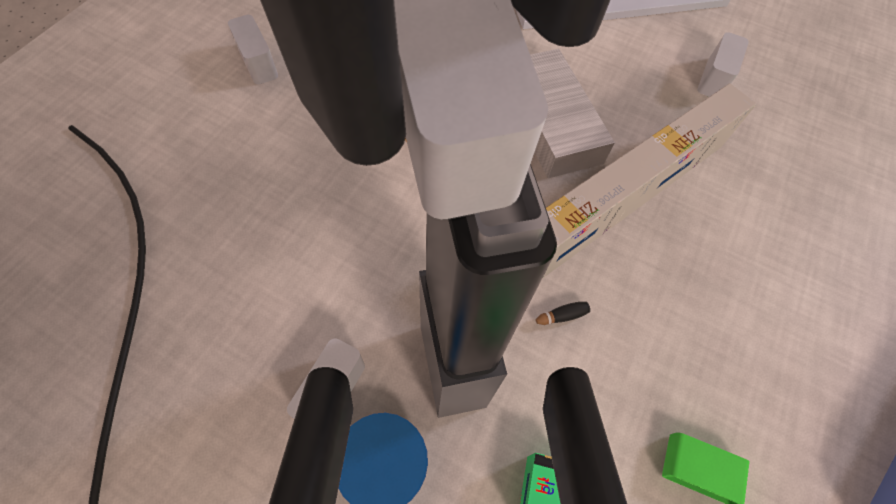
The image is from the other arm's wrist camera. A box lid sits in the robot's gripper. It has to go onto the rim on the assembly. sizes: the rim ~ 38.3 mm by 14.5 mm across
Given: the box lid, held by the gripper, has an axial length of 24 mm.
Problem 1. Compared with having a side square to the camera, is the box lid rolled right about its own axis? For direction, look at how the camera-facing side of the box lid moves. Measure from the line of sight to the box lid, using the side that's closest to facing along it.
Yes
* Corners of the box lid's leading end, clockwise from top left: (381, 37), (468, 23), (525, 203), (426, 223)
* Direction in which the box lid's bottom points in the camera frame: [-0.03, 0.35, 0.94]
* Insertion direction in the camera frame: [-0.04, 0.45, 0.89]
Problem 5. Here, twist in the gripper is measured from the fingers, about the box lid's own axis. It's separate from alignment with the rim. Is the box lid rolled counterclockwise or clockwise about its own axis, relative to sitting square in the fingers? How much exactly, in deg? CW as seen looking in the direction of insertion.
22.3 deg clockwise
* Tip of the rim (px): (493, 155)
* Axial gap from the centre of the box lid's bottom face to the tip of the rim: 14.1 mm
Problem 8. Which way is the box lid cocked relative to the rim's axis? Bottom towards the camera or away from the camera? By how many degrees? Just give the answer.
6.4 deg away
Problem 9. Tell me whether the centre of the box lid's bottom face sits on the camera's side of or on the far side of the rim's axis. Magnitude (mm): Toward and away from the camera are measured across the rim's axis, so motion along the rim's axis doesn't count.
2.9 mm to the camera's side
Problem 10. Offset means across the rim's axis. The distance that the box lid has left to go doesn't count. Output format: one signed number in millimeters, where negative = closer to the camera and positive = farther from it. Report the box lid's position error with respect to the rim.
-2.9
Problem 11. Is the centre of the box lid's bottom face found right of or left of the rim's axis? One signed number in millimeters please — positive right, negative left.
-9.8
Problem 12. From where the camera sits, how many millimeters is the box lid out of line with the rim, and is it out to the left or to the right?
9.8 mm, to the left
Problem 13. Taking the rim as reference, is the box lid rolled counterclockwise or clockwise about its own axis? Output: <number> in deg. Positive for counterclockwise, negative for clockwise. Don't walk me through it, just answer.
+1.6
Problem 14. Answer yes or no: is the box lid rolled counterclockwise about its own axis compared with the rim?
Yes
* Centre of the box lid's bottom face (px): (448, 115)
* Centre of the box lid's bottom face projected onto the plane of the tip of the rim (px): (446, 161)
